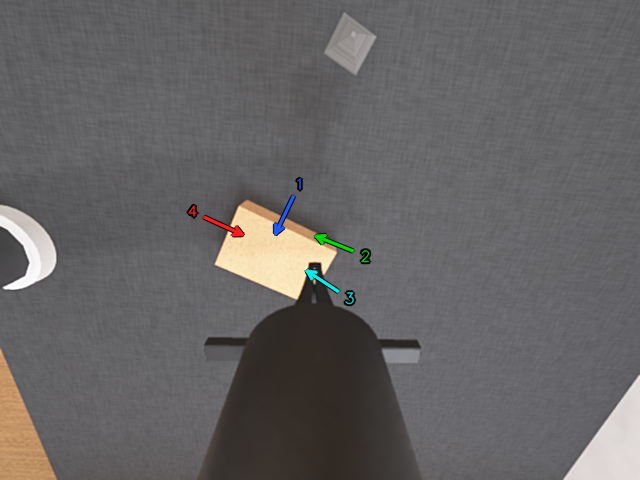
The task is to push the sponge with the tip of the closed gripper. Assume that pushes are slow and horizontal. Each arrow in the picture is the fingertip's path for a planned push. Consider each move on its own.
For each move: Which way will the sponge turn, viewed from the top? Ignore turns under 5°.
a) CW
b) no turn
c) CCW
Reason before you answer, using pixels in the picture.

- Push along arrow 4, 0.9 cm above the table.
Center of mass: (277, 252)
Path: (204, 217) to (242, 234)
The line of the push goes through the center of mass.
That leaves almost no lever to turn it.
Answer: b

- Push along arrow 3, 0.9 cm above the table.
Center of mass: (277, 252)
Path: (337, 291) to (307, 271)
Looking along the push, its line passes 0.1 cm left of the center of mass.
That leaves almost no lever to turn it.
Answer: b
